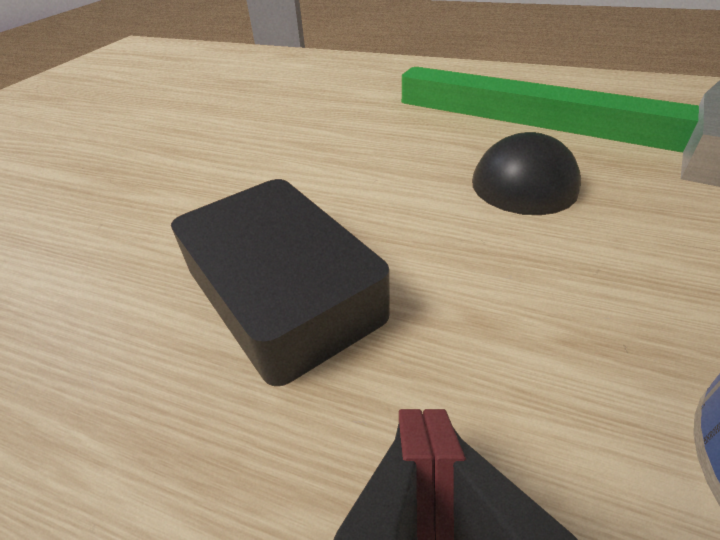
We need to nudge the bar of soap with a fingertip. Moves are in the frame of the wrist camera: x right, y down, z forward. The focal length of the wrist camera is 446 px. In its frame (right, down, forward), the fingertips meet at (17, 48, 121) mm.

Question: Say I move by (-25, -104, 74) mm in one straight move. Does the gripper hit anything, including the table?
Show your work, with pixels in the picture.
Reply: Path of the gripper's tip: (422, 448) to (342, 142)
Height above the table: 14 mm to 41 mm
After 54 mm, a finger hits the bar of soap at (363, 289).
Answer: Yes

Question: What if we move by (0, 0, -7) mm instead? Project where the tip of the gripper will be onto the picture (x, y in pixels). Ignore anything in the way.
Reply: (426, 459)

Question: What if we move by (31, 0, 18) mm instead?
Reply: (513, 425)

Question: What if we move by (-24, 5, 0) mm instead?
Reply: (332, 467)
